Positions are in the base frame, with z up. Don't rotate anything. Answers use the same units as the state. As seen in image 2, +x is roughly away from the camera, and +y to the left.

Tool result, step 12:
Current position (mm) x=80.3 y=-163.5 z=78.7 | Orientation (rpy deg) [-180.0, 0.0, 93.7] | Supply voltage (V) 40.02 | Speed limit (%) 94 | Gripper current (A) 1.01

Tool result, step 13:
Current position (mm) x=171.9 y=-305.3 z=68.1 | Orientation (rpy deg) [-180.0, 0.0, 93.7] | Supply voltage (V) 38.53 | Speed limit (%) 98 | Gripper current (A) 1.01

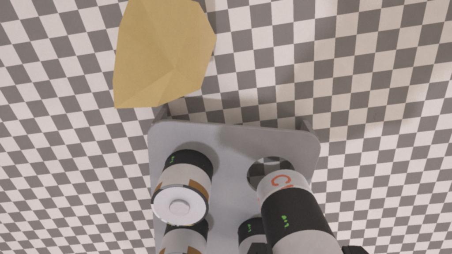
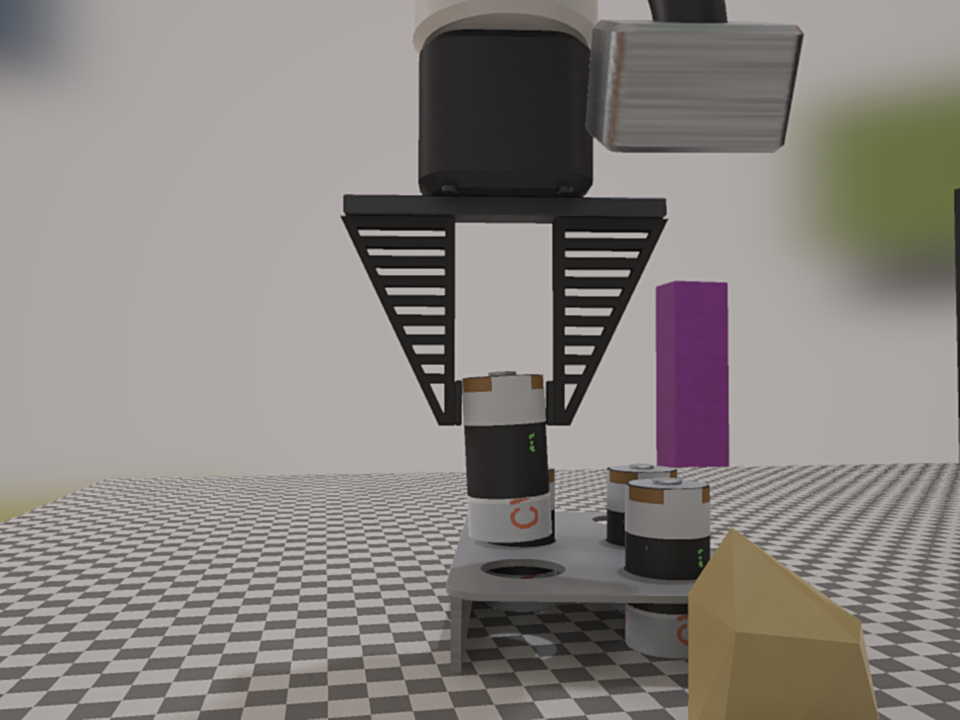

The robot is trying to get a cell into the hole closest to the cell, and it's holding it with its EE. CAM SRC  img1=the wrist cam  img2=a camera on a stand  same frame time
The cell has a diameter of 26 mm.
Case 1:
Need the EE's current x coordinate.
171.9 mm
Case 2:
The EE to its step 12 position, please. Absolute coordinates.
x=80.3 y=-163.5 z=78.7
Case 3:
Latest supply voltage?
38.53 V
